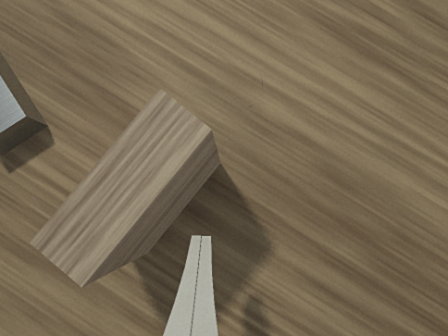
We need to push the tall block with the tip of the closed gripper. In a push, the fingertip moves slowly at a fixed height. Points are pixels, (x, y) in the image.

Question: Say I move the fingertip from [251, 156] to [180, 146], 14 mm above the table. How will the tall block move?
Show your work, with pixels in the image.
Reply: In the image, it goes mostly left.
The center of mass is at [152, 191]. Projected to the push's height, it's at [165, 194].
The push's line passes above the center of mass.
Pushing left, above the center of mass, turns it counterclockwise.
Answer: It slides, and turns counterclockwise by about 25° (seen from above).
